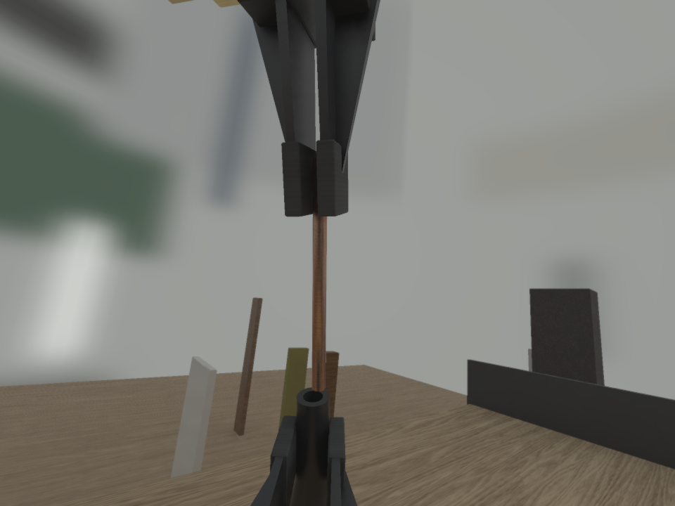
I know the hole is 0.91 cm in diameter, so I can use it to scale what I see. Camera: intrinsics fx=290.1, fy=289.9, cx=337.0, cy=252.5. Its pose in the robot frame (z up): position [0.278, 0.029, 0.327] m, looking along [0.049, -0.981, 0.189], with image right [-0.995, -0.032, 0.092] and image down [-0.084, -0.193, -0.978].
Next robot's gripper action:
Shift the gripped piece 2.5 mm to the left and 7.0 mm away from the viewer. Then push it straight in.

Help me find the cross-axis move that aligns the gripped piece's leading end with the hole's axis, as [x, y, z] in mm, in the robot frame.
[3.3, -6.4, 1.6]

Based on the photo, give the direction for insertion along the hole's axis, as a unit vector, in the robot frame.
[-0.07, -0.28, -0.96]

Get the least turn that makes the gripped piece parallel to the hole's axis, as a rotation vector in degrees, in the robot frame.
[0, 0, 0]

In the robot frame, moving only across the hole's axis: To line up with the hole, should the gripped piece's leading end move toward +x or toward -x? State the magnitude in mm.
3.3 mm +x
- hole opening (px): (313, 396)
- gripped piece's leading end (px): (318, 387)
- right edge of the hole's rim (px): (323, 396)
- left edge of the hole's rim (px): (303, 396)
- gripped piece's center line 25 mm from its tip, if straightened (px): (319, 331)
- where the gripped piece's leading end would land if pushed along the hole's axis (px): (318, 405)
